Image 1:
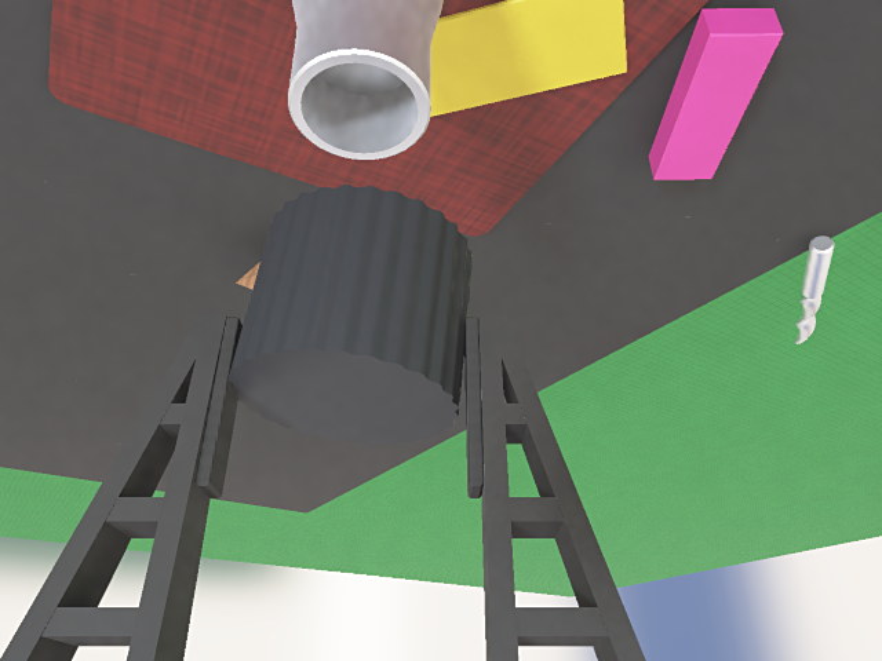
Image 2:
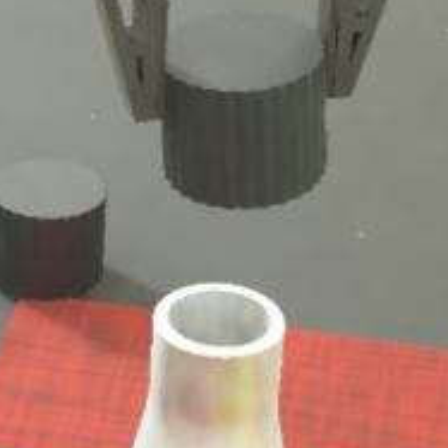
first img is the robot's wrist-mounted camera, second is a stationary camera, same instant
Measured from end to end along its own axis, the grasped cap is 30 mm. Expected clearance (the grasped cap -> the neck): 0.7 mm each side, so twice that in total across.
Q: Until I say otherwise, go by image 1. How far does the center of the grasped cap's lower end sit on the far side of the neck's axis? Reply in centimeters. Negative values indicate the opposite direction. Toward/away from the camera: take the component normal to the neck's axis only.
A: -0.26
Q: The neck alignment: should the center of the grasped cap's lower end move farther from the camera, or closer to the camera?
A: farther
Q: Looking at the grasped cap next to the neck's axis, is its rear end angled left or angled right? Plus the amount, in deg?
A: 6 deg left
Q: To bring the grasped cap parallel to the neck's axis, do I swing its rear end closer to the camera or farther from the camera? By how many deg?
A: 1 deg closer
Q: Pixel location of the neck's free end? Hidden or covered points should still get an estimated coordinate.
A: [359, 111]
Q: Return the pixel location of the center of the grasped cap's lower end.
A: [371, 253]
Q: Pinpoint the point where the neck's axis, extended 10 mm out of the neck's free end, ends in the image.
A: [357, 145]
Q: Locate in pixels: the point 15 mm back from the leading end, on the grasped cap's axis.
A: [358, 324]
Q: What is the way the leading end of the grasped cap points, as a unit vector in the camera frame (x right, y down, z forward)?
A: [0.09, -0.87, 0.49]
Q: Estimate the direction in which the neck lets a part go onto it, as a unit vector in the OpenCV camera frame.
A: [-0.01, -0.87, 0.49]
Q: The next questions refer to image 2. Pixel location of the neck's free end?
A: [219, 318]
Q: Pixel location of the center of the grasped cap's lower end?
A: [245, 165]
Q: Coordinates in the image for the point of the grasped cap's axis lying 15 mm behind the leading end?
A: [243, 108]
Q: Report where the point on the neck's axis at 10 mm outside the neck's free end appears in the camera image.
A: [222, 281]
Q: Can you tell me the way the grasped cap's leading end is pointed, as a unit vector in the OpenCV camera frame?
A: [0.03, 0.86, 0.52]
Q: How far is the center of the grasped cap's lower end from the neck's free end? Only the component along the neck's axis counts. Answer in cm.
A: 3.90 cm
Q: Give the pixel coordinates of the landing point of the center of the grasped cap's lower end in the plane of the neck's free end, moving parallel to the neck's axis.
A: [233, 311]
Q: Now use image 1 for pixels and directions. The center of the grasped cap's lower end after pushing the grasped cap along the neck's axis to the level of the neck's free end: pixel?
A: [378, 103]
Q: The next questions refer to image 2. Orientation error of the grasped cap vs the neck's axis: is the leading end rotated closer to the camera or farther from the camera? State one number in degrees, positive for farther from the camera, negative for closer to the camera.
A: +2
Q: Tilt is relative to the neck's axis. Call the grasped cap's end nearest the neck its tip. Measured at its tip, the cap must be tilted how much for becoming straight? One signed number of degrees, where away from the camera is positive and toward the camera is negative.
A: -2°
